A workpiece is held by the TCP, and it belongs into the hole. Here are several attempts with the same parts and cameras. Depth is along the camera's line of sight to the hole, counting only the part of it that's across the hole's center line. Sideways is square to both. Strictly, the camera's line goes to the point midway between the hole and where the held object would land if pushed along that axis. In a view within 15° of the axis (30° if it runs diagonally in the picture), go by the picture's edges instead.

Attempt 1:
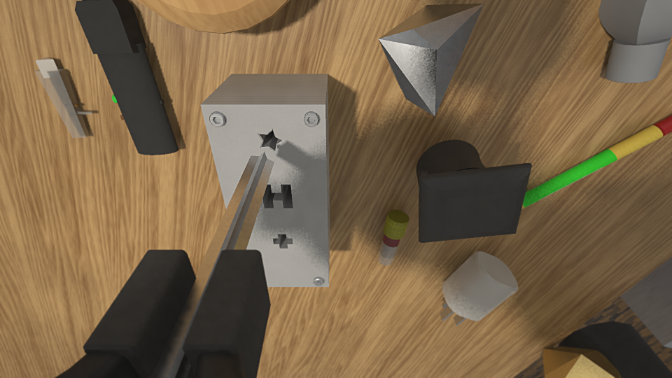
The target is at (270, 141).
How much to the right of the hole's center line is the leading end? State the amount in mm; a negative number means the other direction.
0.0
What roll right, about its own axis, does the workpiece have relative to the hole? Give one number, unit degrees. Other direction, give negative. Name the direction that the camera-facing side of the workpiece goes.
0
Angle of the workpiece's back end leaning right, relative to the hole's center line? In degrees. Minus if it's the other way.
0
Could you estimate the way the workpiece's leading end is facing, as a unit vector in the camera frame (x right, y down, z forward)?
[0.00, -0.56, 0.83]
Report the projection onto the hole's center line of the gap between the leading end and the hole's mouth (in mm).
16.5

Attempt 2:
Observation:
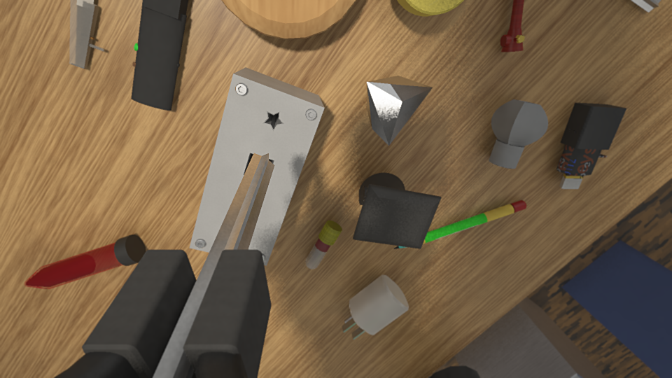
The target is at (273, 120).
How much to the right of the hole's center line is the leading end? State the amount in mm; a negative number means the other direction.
-0.7
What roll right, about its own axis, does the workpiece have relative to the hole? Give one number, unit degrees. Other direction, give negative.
-3
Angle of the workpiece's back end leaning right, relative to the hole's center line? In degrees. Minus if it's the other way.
-7
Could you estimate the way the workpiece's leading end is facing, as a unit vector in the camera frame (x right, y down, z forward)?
[0.00, -0.56, 0.83]
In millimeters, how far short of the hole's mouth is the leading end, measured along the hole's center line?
Unclear when looking along the axis: probably 46 to 65 mm. A look from the side would settle it.

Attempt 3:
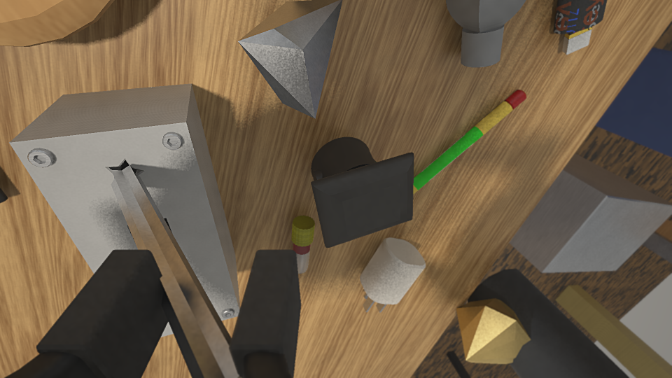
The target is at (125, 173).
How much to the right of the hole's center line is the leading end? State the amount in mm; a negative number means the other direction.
-0.1
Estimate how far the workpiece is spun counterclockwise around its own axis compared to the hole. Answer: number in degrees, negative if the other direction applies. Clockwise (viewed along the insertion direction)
-20
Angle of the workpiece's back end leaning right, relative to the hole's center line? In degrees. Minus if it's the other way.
18
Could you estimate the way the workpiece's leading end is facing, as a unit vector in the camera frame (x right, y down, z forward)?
[-0.63, -0.46, 0.63]
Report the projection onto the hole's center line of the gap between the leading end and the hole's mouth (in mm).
1.7

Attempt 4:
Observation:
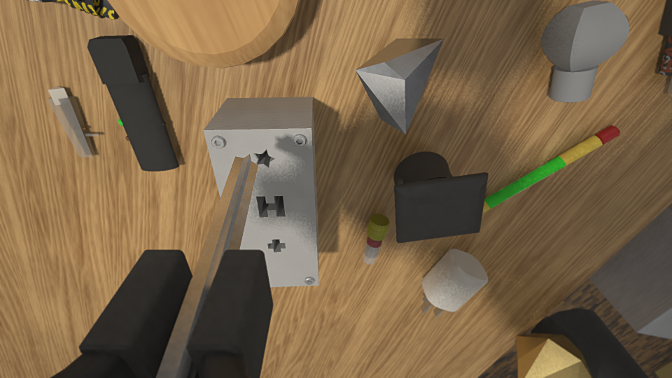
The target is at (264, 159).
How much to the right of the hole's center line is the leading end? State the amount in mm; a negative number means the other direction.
-6.5
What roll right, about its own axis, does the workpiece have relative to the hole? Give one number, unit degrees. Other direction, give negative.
10
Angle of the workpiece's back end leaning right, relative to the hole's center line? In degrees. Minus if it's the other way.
2
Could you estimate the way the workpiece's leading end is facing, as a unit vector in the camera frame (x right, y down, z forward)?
[-0.09, -0.55, 0.83]
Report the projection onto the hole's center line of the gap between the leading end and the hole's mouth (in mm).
30.1

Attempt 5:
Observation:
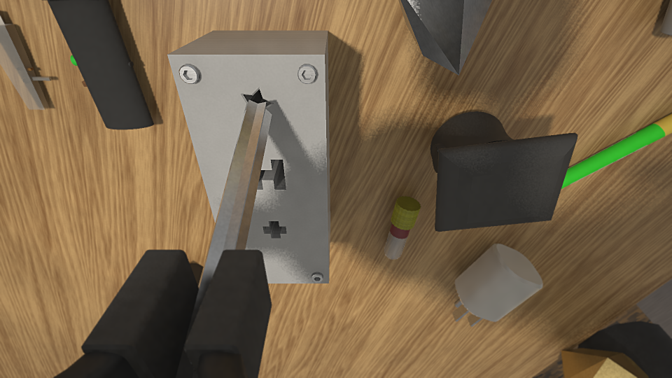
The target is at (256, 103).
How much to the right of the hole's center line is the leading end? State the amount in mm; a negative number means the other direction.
1.3
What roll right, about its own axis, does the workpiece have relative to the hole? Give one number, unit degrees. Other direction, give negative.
27
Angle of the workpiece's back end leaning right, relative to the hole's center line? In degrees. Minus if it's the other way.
11
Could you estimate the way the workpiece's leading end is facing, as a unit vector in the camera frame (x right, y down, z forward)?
[0.03, -0.84, 0.55]
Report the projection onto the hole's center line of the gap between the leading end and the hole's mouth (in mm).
4.3
